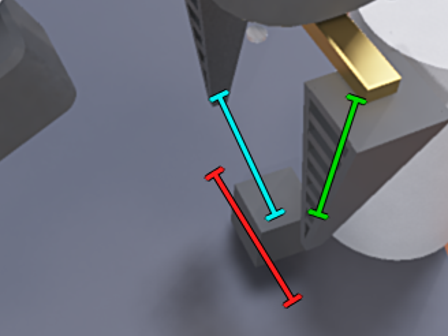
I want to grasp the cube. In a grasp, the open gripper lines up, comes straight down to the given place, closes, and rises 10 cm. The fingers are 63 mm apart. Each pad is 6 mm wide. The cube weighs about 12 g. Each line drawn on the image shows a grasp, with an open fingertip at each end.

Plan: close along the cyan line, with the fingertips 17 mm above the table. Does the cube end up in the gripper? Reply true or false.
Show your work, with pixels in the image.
Open fingertips: (219, 96) and (275, 214)
Way in: a finger hits the cube at (288, 211).
Answer: false
